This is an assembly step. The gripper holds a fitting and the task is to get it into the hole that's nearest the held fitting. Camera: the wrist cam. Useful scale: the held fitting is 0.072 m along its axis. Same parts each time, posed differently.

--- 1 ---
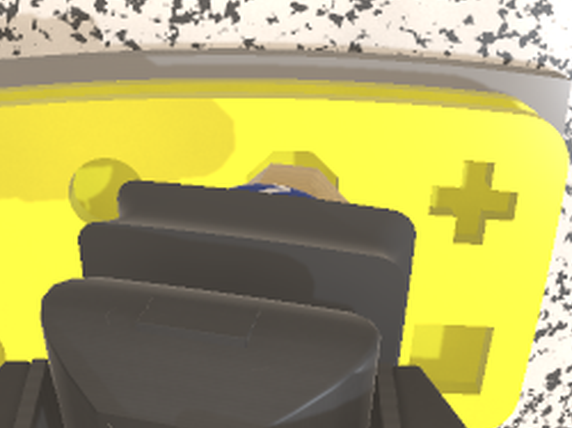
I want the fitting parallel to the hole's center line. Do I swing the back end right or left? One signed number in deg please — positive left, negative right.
-15
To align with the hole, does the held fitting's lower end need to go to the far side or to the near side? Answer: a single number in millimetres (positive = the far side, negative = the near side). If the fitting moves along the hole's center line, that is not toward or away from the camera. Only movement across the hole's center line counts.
9
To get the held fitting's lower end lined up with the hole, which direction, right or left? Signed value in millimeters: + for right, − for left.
-1

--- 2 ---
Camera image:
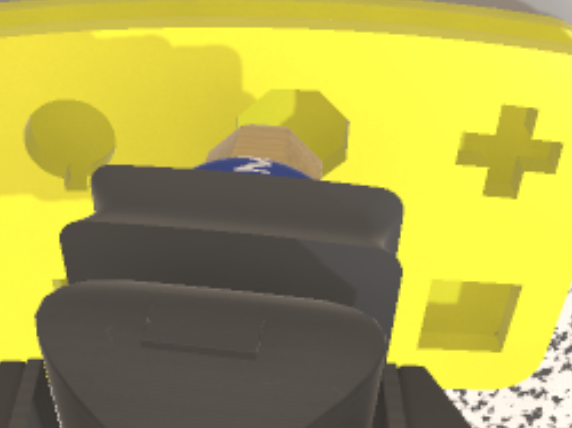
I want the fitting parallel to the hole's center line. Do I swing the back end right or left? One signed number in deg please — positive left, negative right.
-8
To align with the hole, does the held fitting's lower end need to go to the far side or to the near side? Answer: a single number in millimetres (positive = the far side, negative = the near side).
-2
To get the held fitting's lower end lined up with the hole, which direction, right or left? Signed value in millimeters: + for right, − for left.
5

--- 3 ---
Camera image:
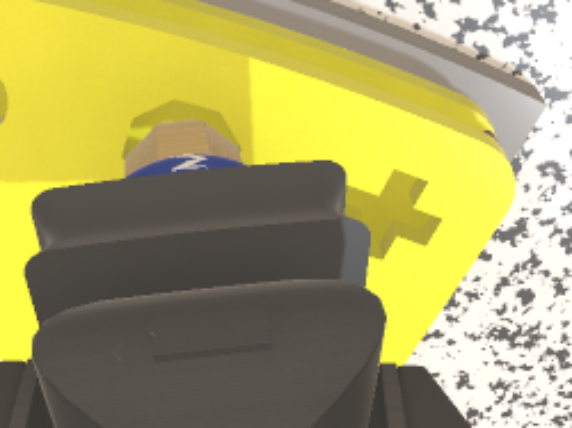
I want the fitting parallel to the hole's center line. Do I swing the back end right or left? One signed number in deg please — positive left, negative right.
9
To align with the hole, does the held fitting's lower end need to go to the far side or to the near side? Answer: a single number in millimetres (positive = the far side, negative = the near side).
0
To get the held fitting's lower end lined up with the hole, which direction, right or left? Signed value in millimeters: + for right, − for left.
0
